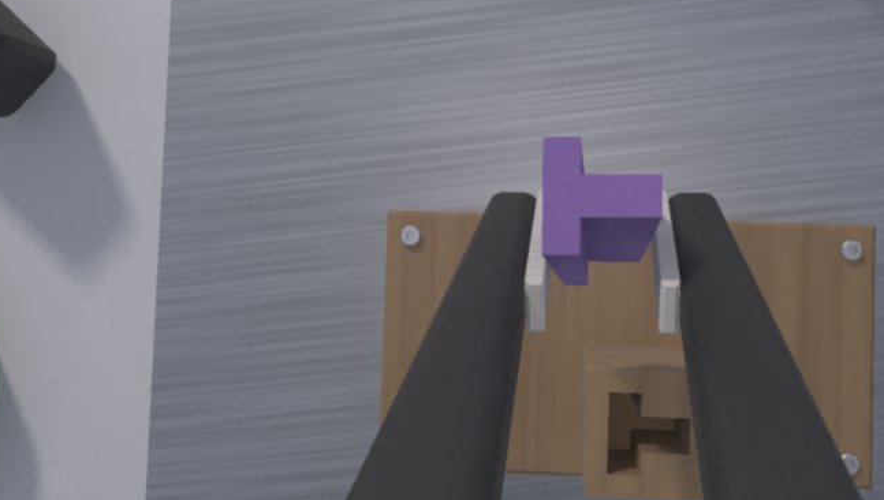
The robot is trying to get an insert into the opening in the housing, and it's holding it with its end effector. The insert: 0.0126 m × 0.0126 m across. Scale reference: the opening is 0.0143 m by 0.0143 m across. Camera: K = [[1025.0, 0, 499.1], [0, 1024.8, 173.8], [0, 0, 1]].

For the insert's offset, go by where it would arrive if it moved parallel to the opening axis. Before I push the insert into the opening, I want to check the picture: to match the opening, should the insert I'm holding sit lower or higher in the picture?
lower
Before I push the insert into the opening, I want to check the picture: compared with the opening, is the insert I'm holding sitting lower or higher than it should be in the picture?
higher
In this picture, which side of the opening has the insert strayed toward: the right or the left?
It has strayed toward the left.
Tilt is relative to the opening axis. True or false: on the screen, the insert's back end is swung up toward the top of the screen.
True
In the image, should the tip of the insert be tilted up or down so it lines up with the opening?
up
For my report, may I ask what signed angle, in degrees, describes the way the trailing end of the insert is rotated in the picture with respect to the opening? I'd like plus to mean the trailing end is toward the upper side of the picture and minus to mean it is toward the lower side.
+6°
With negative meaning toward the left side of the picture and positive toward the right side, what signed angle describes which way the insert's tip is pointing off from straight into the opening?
+3°
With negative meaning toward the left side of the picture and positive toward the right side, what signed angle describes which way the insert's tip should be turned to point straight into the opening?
-3°
